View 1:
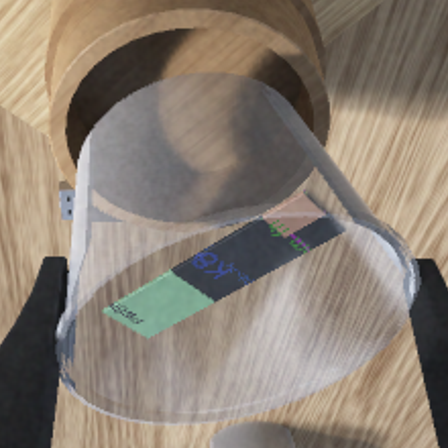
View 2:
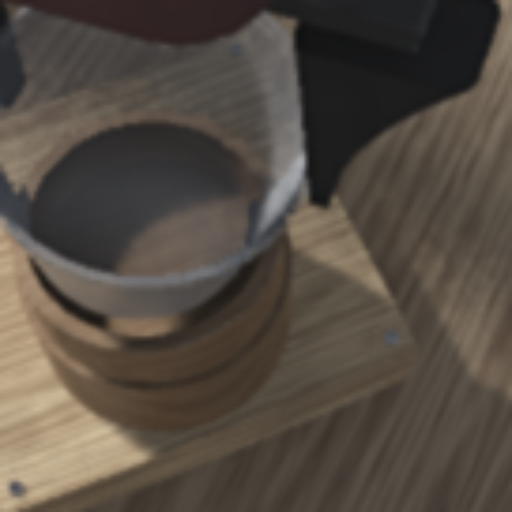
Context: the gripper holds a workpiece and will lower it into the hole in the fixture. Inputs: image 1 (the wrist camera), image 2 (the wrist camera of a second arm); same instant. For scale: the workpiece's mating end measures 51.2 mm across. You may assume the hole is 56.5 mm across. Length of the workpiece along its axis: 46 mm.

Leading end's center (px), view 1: (192, 167)
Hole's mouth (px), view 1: (190, 138)
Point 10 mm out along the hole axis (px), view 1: (193, 168)
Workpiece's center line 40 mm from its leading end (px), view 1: (234, 313)
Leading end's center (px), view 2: (138, 212)
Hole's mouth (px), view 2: (145, 223)
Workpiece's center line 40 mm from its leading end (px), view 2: (143, 130)
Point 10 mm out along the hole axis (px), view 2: (140, 202)
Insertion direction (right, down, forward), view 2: [0.03, 0.54, 0.84]
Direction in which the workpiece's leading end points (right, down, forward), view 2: [-0.09, 0.47, 0.88]
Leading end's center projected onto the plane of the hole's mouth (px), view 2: (142, 228)
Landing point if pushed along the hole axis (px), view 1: (190, 143)
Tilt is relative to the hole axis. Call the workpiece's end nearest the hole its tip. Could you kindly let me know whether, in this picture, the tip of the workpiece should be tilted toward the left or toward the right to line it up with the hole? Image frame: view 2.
The tip should be tilted toward the right.
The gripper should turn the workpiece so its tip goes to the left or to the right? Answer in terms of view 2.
So the tip goes to the right.
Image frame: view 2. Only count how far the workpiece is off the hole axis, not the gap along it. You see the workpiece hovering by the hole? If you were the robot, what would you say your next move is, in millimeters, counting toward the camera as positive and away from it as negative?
-1.2 mm
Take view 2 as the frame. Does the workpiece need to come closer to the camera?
No.
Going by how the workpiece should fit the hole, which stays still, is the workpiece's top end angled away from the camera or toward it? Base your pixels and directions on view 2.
The top end is angled 6 degrees toward the camera.
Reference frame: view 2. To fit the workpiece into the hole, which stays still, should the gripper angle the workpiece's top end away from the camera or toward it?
Angle the top end 6 degrees away from the camera.
